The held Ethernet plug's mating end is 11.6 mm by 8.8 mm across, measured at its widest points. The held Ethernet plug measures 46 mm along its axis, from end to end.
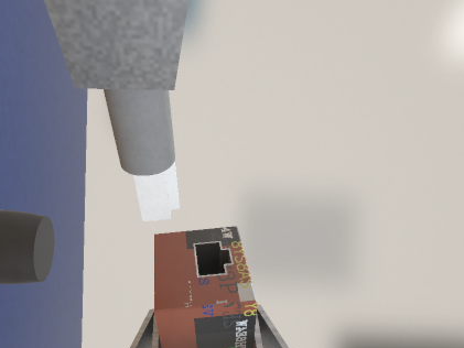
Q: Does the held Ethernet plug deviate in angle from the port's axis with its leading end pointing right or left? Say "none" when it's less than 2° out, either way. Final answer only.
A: none

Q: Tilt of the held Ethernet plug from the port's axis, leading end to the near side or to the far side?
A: Far side

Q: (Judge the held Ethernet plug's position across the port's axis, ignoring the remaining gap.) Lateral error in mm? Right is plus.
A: -12 mm

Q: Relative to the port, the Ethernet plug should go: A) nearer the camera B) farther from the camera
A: A

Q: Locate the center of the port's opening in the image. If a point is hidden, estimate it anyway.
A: (209, 258)

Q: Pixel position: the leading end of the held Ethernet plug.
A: (156, 204)

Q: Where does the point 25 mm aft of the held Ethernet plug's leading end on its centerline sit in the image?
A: (141, 109)

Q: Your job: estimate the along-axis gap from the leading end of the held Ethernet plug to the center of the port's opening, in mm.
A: 20 mm

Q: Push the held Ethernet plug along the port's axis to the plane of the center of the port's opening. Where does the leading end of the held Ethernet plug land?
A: (165, 260)

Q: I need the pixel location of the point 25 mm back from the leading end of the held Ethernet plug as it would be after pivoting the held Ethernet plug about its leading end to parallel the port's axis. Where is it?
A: (141, 106)
